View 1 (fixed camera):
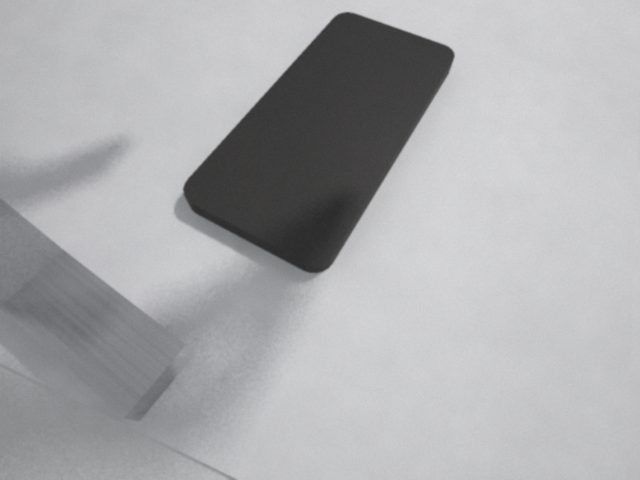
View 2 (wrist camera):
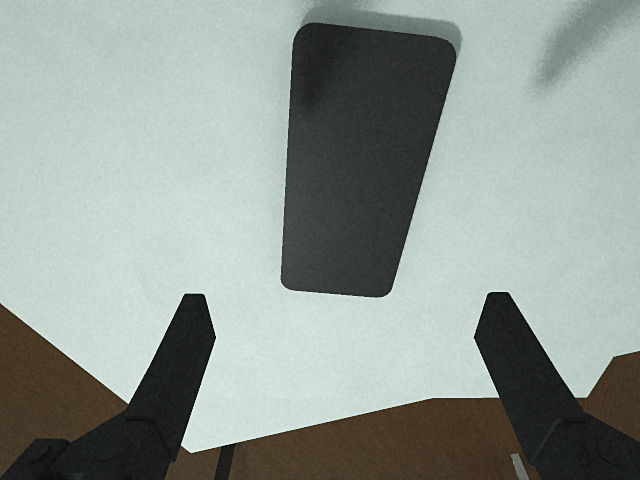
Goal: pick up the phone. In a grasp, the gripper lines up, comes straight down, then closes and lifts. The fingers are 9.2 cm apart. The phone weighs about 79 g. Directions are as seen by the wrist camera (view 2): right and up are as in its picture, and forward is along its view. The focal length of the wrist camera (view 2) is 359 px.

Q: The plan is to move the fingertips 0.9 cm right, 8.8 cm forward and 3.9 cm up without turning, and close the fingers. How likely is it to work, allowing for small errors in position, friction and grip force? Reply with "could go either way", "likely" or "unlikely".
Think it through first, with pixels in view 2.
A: Open fingertips: (271, 218) and (427, 216)
Their height above the table: 0.3 cm
Way in: clear.
The fingers overlap it by 0.6 cm from their tips.
Width at the pads: 7.4 cm
Once gripped, the pads press on it about 5° from head-on.
Weight: about 79 g
Center of mass: (351, 187), 2.1 cm horizontally from the middle of where it's gripped
The pads can hold that.
Answer: likely

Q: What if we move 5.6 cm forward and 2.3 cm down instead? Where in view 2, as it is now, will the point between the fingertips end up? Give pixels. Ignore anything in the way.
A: (336, 339)

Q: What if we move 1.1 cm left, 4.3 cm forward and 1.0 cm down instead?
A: (313, 316)

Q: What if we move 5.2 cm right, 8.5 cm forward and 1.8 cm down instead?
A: (423, 316)
